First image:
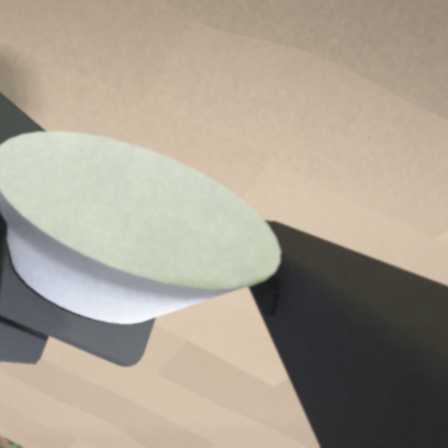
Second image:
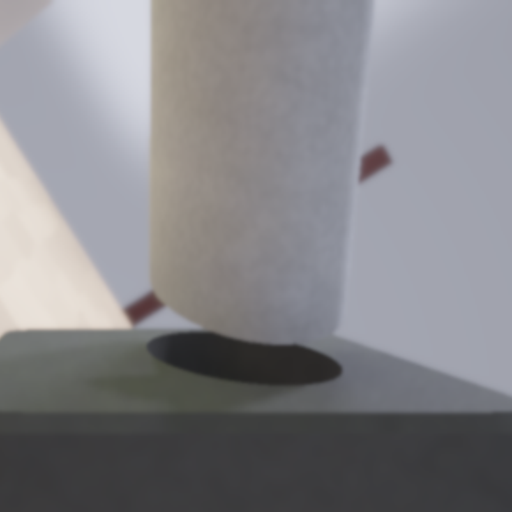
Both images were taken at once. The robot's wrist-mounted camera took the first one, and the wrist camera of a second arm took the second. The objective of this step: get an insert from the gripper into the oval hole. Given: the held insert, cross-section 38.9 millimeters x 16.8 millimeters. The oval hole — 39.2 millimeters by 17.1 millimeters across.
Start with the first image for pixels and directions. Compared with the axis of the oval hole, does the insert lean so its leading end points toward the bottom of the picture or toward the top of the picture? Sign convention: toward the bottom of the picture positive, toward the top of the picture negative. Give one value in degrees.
6
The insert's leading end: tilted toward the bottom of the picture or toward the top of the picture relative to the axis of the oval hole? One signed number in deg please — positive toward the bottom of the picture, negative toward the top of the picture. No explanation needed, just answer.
6
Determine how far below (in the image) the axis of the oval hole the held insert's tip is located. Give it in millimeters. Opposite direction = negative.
0.0
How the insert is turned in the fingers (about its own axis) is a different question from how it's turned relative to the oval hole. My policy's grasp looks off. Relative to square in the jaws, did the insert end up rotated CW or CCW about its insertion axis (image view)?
CW
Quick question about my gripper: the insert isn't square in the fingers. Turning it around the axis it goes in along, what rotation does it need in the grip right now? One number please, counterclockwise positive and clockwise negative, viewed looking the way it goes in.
21°
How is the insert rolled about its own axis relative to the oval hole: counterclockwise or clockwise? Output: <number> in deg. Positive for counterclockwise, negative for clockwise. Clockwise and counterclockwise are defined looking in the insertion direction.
0
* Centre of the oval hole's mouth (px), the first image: (77, 280)
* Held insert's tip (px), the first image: (83, 280)
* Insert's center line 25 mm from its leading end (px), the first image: (93, 263)
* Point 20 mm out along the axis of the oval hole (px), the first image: (97, 278)
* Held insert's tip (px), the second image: (237, 284)
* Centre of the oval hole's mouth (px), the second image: (234, 352)
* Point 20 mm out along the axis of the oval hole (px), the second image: (244, 139)
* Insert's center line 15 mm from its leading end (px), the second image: (245, 120)
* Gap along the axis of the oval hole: 6.6 mm
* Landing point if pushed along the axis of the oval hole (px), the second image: (234, 352)
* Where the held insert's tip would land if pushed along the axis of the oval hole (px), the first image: (77, 280)
